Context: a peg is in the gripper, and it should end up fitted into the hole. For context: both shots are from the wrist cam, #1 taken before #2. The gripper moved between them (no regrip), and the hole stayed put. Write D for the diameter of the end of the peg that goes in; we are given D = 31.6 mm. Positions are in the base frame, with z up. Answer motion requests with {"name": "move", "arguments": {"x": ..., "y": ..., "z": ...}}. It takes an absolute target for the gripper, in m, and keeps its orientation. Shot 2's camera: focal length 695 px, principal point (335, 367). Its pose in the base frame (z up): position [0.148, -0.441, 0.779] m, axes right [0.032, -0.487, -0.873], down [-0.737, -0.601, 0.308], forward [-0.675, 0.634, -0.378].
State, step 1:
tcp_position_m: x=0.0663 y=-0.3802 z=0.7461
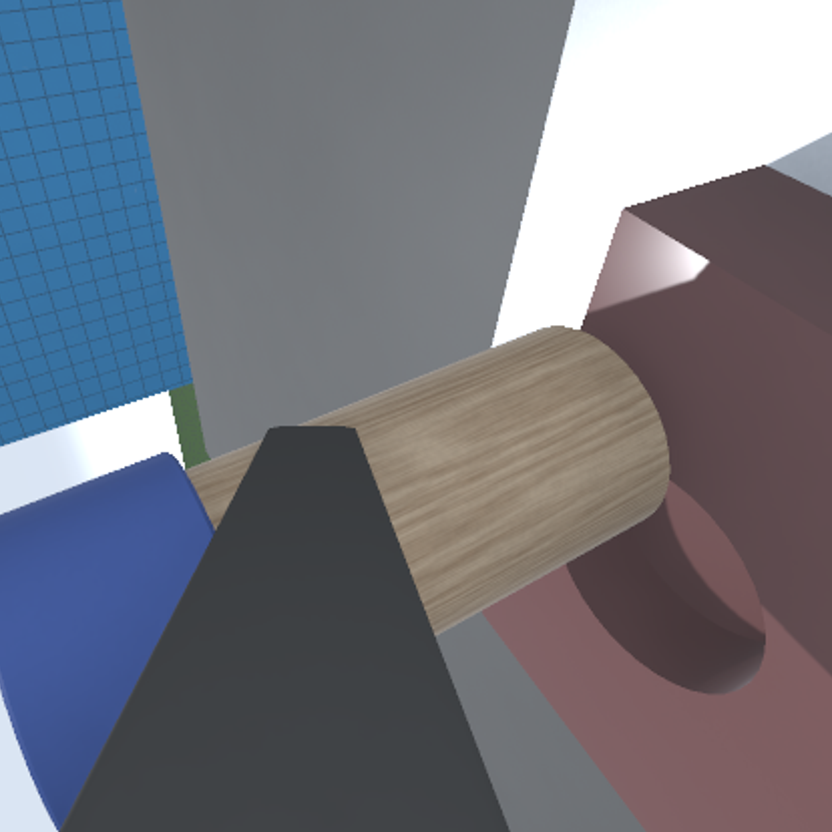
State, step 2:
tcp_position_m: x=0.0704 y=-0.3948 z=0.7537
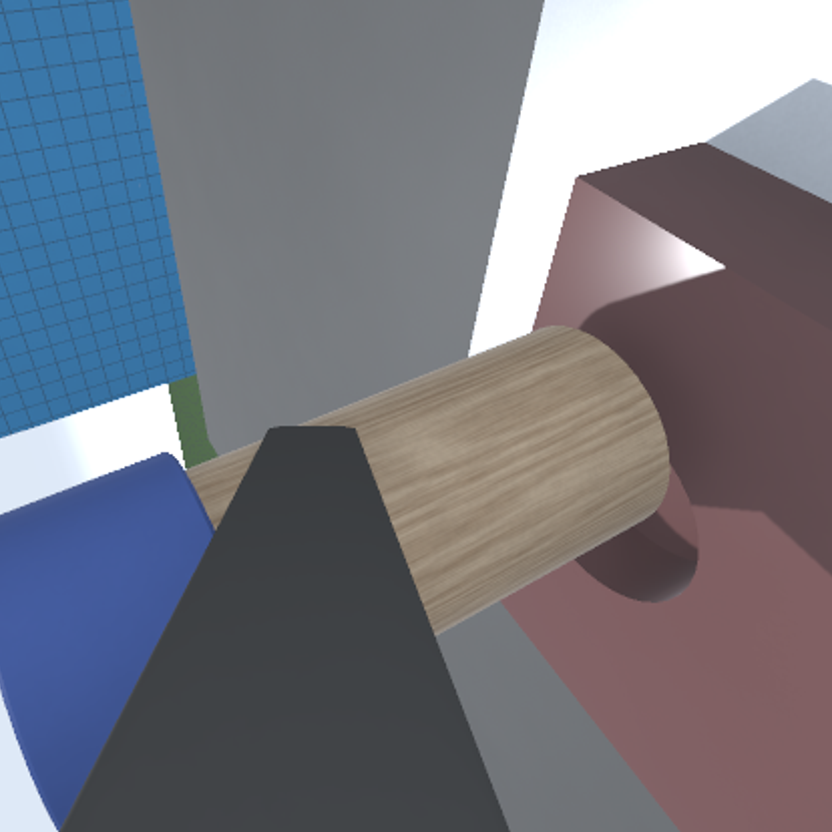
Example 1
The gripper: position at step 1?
x=0.0663 y=-0.3802 z=0.7461
